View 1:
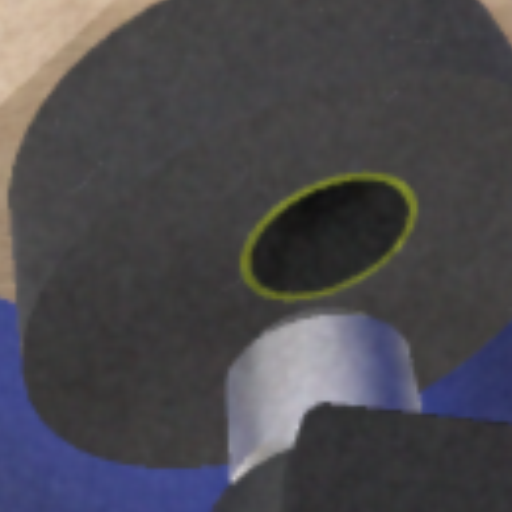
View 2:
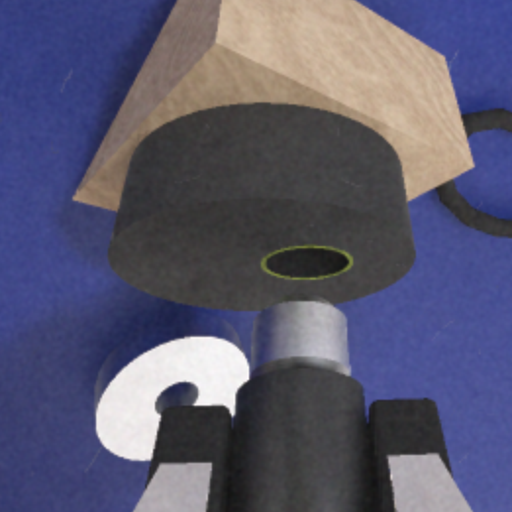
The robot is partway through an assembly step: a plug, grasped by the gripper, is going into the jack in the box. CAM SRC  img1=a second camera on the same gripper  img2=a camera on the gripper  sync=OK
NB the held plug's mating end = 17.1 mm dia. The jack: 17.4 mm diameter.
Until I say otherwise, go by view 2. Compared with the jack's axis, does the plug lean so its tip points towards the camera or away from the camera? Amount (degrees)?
Away, 10°
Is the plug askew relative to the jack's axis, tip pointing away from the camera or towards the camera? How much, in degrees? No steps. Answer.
Away, 10°
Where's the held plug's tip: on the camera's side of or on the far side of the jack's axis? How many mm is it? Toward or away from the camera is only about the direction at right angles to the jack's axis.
Camera's side, 5 mm
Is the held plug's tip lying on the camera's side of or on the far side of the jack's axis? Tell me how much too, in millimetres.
Camera's side, 5 mm
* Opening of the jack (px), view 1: [331, 238]
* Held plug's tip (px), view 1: [315, 346]
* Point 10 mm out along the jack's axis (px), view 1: [364, 324]
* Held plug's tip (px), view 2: [299, 309]
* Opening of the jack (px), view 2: [307, 263]
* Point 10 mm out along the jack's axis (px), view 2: [308, 315]
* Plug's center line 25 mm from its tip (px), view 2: [300, 479]
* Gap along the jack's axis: 10 mm
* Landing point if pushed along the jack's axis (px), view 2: [299, 255]
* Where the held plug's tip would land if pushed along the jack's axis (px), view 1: [285, 256]
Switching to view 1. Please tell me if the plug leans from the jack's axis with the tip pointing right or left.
Right
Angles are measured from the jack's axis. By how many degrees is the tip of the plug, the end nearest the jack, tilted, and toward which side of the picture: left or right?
10° to the right
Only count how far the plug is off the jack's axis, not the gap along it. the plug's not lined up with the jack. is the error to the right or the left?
to the left
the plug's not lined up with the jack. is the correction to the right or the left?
to the right
